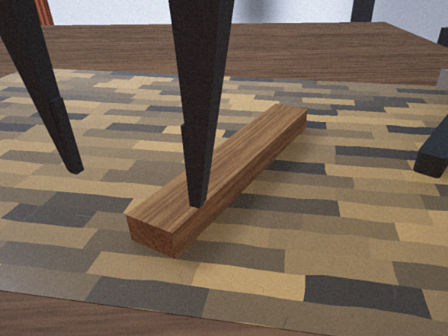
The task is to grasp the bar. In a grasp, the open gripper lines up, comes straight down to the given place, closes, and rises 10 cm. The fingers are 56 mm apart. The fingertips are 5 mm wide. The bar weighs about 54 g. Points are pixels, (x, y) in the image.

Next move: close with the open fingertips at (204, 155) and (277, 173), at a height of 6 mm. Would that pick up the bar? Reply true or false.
true
